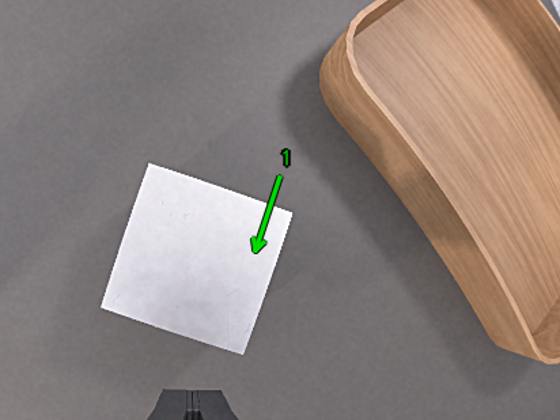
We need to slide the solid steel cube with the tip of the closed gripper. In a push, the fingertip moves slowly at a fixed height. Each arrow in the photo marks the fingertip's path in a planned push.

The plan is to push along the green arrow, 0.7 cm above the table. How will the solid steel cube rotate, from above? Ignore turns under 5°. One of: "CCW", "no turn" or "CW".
CW
